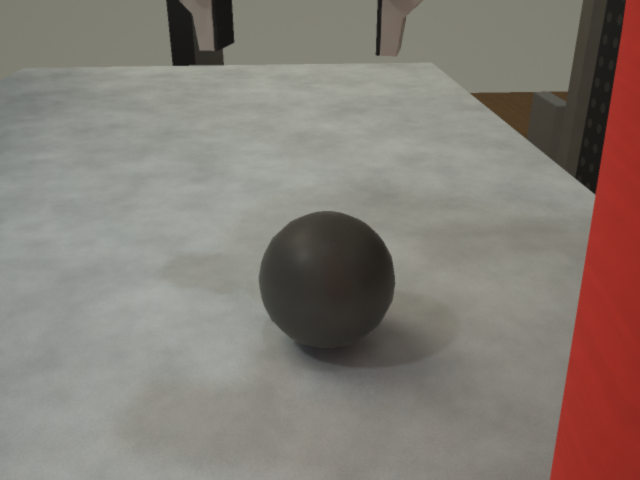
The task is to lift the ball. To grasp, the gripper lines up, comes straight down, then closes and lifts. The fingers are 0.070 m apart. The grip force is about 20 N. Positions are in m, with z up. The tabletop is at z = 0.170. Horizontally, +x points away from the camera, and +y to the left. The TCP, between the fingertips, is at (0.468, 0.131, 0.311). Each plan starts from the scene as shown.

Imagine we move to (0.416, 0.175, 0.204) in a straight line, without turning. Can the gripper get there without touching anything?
No

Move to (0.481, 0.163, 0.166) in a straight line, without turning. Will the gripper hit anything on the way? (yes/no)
yes
